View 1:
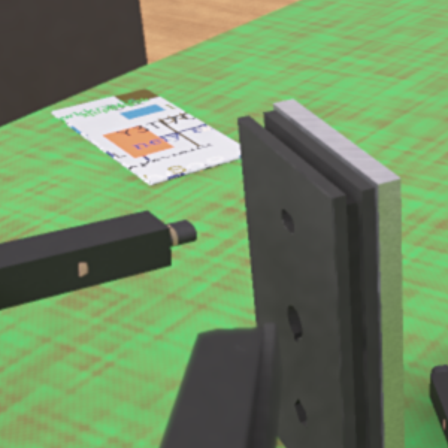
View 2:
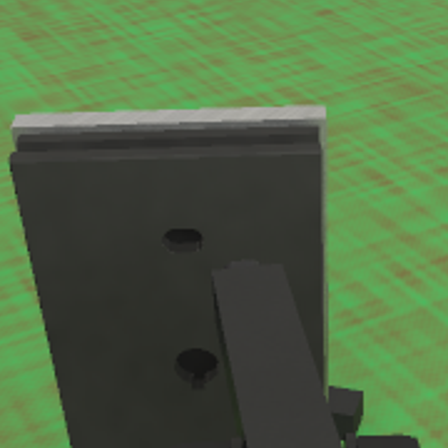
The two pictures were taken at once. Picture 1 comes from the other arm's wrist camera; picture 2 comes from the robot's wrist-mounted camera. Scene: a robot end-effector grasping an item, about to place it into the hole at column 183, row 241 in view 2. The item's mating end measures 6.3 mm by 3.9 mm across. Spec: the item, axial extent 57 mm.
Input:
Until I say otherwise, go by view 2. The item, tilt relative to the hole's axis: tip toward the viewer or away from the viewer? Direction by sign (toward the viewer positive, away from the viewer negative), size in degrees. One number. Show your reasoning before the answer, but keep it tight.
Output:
Tip at (242, 271)
30 mm back along its center line: (270, 378)
If it were straight, that would be at (238, 396)
The difference has a component of 18.5 px toward the viewer
At about 6.14 px/mm, that's 18.5 / 6.14 = 3.0 mm
Its tail end leans asin(3.0 / 30) = 6° that way, so its tip points away from the viewer
Answer: -6
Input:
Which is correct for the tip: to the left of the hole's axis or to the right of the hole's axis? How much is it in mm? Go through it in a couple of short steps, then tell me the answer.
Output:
Tip at (242, 271), hole at (183, 241)
Gap along the axis ≈ 27.1 mm
Pushed straight in, it lands at (245, 187)
Its miss has a component of 57.6 px to the right
Scale that way ≈ 5.75 px/mm
Offset = 57.6 / 5.75 = 10.0 mm
Answer: 10.0 mm right
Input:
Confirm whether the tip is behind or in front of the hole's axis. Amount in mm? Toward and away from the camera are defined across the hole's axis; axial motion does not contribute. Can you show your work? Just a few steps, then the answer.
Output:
View 2: tip at (242, 271), hole at (183, 241)
View 1: tip at (190, 230), hole at (287, 221)
Let g be the gap along the axis, d the offset away from view 2's camera, and s the offset to the right in view 2
s ≈ 10.0 mm
In view 2 it looks 3.3 mm out along the axis: 0.51 g + 0.86 d - 0.05 s = 3.3
In view 1 it looks 20.3 mm out along the axis: 0.94 g + 0.21 d - 0.27 s = 20.3
Solving: g = 27.1 mm, d = -11.6 mm
Answer: 11.6 mm in front
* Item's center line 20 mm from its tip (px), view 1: (101, 251)
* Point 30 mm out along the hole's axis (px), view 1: (164, 252)
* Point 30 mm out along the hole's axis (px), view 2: (171, 339)
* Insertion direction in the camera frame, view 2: [-0.04, -0.62, 0.78]
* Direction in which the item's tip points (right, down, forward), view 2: [-0.18, -0.54, 0.82]
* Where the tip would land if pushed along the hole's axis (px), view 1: (306, 201)
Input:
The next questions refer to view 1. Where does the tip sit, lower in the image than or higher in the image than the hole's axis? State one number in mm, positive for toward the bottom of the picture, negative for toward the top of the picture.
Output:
-3.3
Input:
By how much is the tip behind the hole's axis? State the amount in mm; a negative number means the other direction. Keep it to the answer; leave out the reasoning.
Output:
-15.0
